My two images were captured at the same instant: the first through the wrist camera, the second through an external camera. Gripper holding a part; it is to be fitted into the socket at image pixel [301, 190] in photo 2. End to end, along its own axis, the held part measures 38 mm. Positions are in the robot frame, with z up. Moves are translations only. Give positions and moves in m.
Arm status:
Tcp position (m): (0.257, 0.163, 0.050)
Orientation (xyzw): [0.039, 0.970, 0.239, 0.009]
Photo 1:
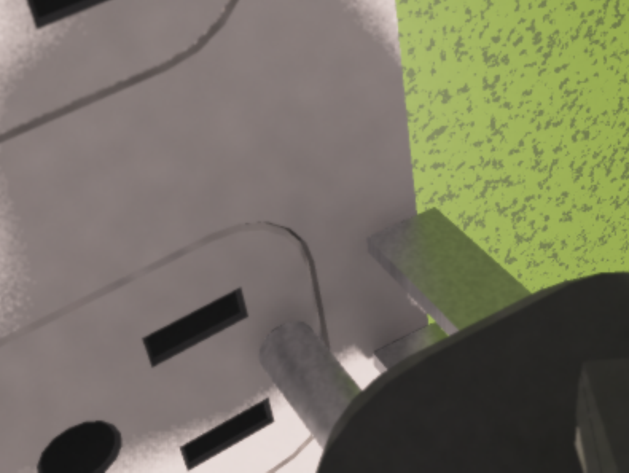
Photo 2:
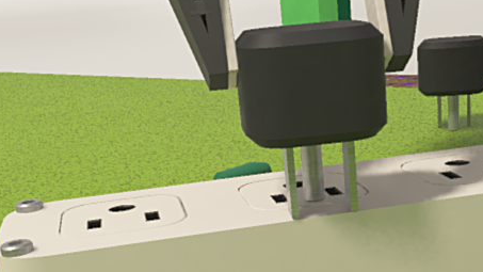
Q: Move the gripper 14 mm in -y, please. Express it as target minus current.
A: (0.000, -0.014, 0.000)

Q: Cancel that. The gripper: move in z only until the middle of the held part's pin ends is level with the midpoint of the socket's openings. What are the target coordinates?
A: (0.257, 0.163, 0.050)
